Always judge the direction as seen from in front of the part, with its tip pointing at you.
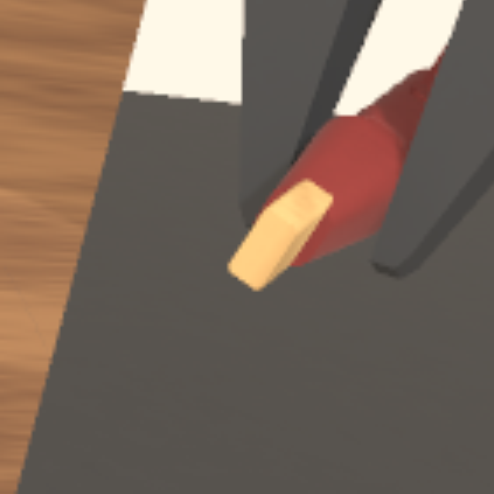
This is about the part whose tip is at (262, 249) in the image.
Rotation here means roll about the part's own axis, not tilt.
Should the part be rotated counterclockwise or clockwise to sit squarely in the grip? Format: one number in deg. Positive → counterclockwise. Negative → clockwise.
19
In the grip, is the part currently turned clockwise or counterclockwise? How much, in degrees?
Clockwise, 19 degrees
